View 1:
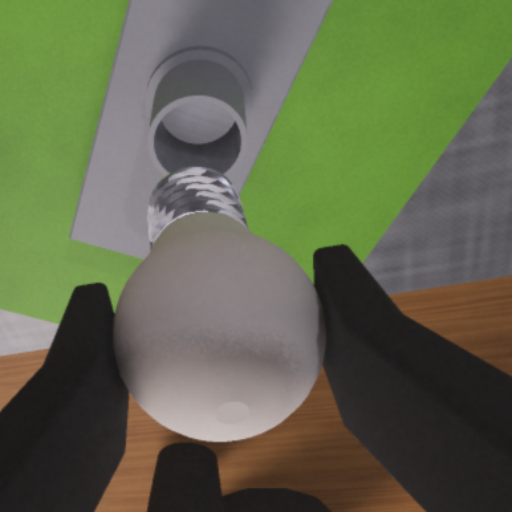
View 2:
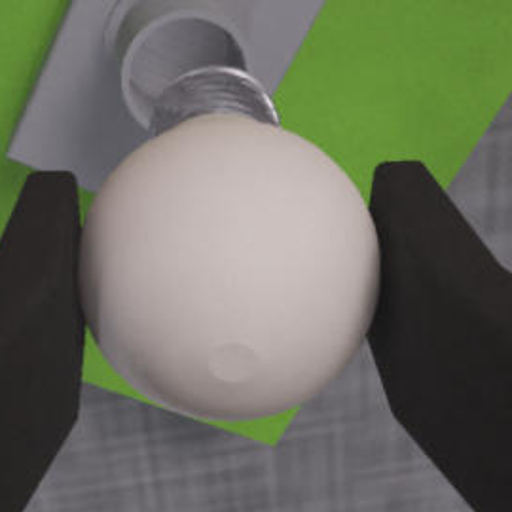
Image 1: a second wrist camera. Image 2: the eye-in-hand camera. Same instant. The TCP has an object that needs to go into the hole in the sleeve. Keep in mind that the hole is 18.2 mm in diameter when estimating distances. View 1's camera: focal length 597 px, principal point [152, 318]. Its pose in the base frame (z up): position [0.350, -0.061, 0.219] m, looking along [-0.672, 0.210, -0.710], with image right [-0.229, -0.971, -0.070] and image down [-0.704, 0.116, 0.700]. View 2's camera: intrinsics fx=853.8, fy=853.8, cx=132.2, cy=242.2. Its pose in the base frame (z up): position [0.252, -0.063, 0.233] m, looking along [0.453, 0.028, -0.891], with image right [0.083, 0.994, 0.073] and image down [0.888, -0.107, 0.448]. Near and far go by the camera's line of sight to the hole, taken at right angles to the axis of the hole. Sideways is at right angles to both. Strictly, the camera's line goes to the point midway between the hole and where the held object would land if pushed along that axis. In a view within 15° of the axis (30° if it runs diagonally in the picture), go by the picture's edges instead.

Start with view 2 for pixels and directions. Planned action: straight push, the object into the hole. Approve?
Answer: No. Tilt the object's rear end 8 degrees to the right, pivoting on its leading end. Then slide it straight in.
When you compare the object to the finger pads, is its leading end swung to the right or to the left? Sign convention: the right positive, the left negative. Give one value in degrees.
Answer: 2
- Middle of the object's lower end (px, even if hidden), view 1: [193, 206]
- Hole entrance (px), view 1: [197, 143]
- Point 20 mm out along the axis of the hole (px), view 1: [195, 197]
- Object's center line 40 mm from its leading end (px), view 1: [222, 358]
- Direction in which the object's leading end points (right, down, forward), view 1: [-0.04, -0.64, 0.77]
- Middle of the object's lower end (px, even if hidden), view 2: [213, 124]
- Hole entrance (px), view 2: [188, 77]
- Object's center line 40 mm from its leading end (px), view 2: [228, 297]
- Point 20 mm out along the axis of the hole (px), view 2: [207, 118]
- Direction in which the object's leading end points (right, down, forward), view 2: [0.05, -0.51, 0.86]
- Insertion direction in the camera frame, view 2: [-0.07, -0.45, 0.89]
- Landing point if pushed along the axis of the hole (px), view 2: [190, 76]
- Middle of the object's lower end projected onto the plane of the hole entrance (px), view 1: [195, 144]
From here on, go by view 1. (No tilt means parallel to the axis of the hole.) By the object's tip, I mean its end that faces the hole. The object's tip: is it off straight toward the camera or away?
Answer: Away, by 5°.
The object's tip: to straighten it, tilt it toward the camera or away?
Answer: Toward, by 5°.
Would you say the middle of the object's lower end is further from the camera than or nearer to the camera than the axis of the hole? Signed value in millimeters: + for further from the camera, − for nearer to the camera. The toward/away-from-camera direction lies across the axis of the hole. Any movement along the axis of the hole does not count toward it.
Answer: 0.2
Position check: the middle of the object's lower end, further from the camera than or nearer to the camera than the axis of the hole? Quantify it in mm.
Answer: Further, 0.2 mm
